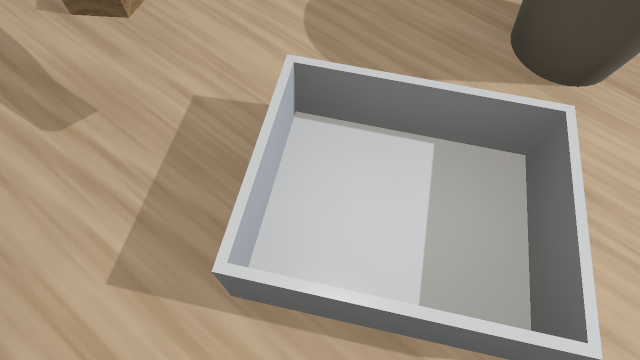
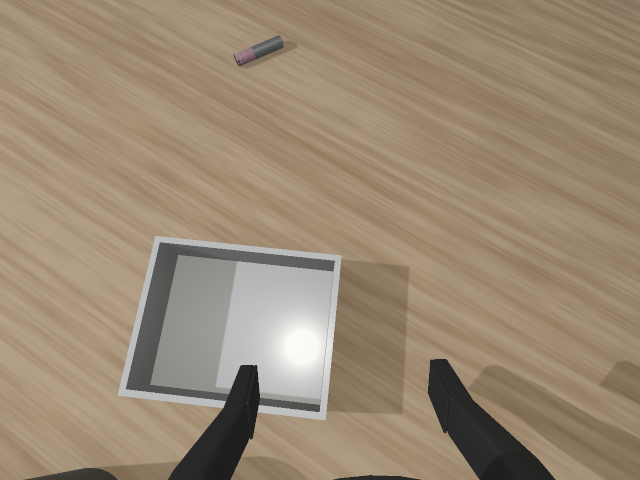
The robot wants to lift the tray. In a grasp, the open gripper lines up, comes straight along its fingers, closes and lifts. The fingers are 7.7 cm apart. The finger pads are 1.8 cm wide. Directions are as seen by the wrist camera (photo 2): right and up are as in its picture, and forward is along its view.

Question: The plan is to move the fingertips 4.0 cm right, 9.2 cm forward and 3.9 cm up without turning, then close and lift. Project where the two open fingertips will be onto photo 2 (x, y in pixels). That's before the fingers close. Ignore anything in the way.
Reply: [338, 276] and [450, 273]

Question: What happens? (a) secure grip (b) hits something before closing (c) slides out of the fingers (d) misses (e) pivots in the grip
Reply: b

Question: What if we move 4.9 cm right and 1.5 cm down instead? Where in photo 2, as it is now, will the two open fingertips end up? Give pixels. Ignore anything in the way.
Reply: [366, 414] and [536, 408]

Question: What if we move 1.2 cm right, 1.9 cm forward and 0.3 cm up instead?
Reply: [287, 362] and [441, 357]
